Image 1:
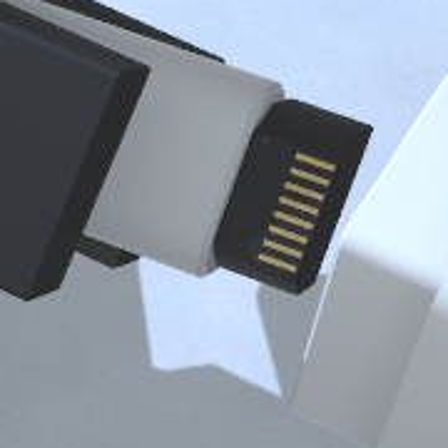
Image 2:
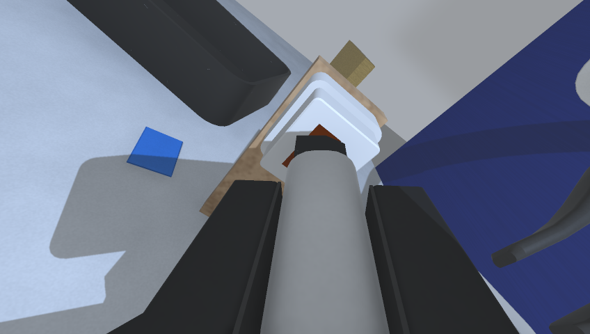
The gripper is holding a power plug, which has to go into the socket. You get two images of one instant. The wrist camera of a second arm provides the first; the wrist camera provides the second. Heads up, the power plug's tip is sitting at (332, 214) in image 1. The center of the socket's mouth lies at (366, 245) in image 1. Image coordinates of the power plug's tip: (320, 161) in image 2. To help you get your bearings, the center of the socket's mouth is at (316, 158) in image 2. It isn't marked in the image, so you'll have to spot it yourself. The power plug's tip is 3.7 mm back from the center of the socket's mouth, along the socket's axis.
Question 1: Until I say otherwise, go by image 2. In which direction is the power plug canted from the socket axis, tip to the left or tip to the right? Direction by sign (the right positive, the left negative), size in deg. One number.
-3
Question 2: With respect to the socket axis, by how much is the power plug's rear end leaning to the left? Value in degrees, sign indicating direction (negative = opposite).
-3
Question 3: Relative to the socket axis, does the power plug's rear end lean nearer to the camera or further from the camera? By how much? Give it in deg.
further, 4°
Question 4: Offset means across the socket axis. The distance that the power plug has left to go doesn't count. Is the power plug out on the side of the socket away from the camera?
No
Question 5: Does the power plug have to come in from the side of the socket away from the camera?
No
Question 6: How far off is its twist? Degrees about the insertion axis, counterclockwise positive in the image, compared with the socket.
+40
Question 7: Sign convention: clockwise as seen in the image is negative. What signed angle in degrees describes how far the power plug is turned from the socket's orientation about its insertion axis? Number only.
40
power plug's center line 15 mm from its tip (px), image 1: (177, 158)
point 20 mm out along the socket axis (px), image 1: (168, 154)
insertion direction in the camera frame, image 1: [0.84, 0.46, -0.29]
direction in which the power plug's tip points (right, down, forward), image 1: [0.88, 0.38, -0.29]
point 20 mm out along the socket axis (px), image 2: (312, 208)
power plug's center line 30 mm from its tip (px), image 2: (322, 272)
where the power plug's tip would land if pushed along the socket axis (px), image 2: (320, 153)
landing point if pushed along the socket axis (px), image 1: (370, 231)
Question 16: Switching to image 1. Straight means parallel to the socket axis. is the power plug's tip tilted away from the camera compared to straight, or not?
yes
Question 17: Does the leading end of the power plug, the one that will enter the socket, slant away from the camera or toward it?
away
